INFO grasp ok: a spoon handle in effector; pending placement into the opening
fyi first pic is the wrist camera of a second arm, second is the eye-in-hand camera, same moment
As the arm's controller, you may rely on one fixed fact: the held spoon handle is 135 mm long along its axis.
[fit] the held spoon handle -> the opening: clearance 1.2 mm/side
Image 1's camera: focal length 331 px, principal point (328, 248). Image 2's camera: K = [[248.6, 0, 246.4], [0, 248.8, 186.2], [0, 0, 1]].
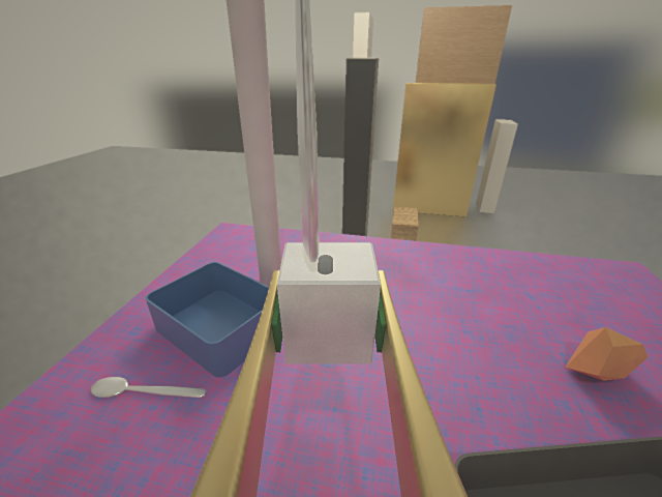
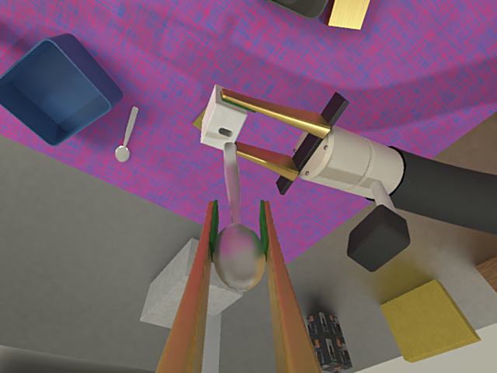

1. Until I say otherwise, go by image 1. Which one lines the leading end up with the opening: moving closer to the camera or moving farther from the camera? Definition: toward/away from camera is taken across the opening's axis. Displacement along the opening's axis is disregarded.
farther

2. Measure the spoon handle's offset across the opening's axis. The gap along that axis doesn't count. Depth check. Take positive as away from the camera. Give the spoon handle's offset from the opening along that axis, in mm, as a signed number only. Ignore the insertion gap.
-5

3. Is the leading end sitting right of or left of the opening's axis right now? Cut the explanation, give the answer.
left

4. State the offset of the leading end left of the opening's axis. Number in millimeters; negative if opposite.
6

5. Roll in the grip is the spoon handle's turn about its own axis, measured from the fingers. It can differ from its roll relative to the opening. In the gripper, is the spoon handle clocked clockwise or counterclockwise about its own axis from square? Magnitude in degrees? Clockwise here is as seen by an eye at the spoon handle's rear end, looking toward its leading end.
clockwise, 4 degrees

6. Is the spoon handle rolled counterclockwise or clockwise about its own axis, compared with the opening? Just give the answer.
counterclockwise

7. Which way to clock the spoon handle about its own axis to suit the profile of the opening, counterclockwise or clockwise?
clockwise
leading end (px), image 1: (311, 257)
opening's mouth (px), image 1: (325, 264)
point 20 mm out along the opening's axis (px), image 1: (325, 221)
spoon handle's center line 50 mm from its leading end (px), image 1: (306, 121)
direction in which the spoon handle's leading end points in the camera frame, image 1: [0.00, 0.83, 0.55]
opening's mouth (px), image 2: (225, 132)
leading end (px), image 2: (229, 143)
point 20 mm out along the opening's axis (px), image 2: (226, 144)
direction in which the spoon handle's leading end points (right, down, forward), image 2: [-0.10, -0.64, 0.76]
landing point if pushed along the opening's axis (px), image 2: (229, 139)
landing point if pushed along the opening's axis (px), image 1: (311, 272)
